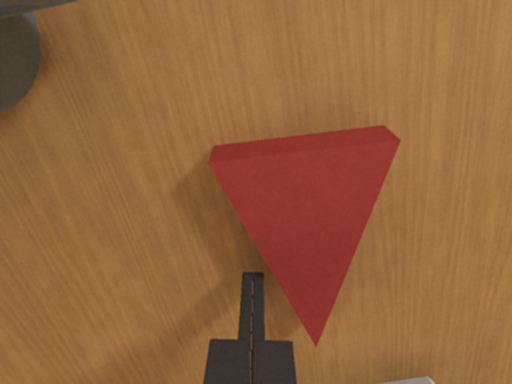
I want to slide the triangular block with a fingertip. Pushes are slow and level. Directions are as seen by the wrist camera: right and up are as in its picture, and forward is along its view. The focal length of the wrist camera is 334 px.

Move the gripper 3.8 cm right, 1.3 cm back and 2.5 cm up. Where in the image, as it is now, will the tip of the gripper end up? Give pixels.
(330, 236)

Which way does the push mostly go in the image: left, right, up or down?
right

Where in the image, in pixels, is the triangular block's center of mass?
(305, 220)

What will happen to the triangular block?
It slides, and turns counterclockwise by about 30° (seen from above).

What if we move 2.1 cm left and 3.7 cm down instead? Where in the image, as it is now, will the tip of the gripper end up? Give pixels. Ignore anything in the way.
(212, 351)

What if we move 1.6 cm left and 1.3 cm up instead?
(223, 256)

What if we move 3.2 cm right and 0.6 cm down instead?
(313, 292)
